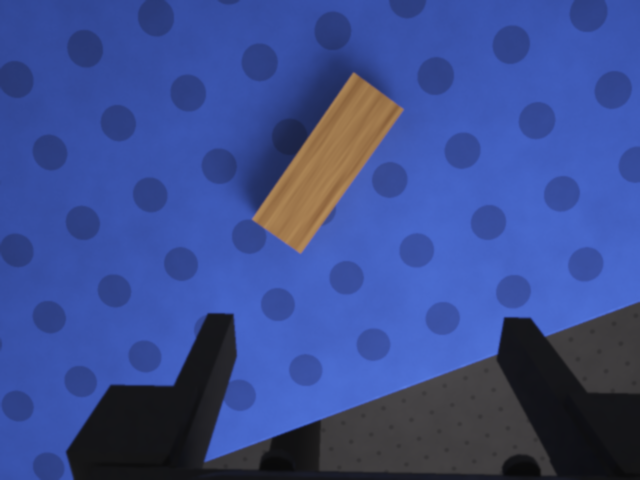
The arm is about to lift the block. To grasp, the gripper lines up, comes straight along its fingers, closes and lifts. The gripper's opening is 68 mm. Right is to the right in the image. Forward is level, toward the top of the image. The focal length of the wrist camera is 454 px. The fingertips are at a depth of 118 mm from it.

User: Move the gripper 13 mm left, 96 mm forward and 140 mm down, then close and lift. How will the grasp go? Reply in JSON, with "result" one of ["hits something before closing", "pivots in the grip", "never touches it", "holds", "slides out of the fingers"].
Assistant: {"result": "never touches it"}

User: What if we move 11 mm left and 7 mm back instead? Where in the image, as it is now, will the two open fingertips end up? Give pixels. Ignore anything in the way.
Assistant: [196, 360] and [456, 364]

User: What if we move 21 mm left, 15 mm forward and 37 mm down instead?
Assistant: [194, 254] and [396, 256]

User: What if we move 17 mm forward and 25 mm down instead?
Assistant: [251, 254] and [471, 257]

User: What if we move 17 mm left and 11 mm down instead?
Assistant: [183, 320] and [422, 324]
